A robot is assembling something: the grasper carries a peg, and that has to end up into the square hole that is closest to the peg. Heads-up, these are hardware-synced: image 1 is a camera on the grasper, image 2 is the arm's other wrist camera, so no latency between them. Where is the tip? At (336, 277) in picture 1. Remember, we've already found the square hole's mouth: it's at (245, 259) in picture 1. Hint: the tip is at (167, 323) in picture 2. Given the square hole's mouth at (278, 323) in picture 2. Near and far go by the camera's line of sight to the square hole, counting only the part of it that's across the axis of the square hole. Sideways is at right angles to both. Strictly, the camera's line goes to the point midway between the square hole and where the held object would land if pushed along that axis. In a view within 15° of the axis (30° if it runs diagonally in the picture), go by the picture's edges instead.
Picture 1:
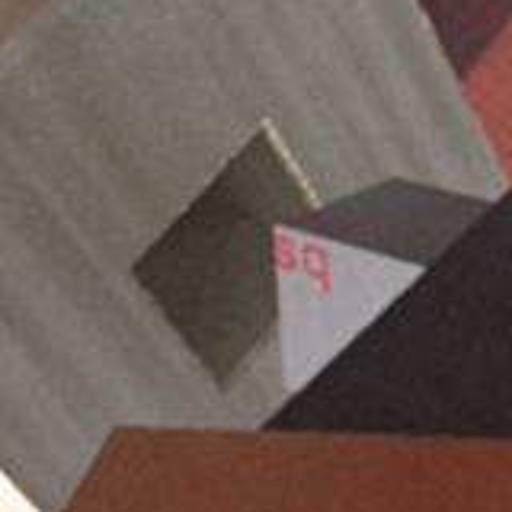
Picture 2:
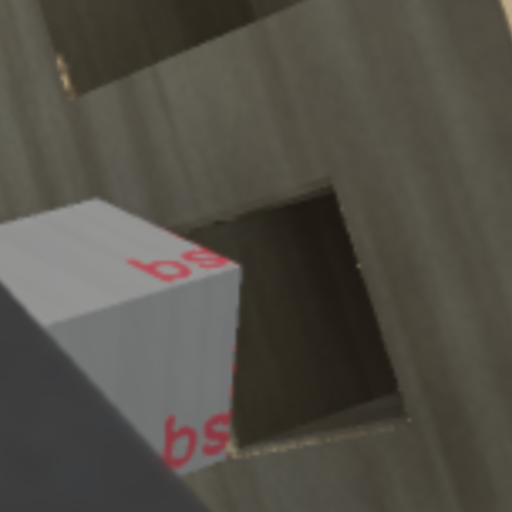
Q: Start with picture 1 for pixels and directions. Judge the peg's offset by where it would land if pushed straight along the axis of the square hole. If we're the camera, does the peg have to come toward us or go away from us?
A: toward us
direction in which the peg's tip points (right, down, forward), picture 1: [-0.82, -0.16, 0.55]
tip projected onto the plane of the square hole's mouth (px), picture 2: (243, 300)
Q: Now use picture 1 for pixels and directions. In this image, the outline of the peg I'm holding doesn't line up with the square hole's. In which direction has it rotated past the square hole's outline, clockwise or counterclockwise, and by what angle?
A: Clockwise, 31.2°.
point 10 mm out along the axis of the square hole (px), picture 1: (330, 294)
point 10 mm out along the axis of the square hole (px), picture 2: (171, 356)
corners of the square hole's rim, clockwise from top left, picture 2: (166, 237), (326, 186), (402, 418), (233, 450)
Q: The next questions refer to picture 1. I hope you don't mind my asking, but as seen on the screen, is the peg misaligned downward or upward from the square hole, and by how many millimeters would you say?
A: Upward, 1 mm
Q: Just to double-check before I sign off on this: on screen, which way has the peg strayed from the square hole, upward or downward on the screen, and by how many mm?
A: Upward, 1 mm
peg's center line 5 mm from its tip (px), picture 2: (108, 342)
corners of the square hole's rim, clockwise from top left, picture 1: (265, 128), (342, 250), (224, 387), (134, 269)
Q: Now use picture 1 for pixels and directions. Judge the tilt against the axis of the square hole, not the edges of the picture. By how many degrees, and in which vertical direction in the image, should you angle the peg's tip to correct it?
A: 3.8° up
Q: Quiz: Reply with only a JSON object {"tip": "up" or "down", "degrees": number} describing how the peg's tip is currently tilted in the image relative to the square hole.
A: {"tip": "down", "degrees": 3.8}
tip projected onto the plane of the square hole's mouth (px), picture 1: (275, 253)
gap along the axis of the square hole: 7 mm
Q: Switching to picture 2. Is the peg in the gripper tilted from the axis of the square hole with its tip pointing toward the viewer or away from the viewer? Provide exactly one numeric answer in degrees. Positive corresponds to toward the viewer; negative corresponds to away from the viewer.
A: 3.9
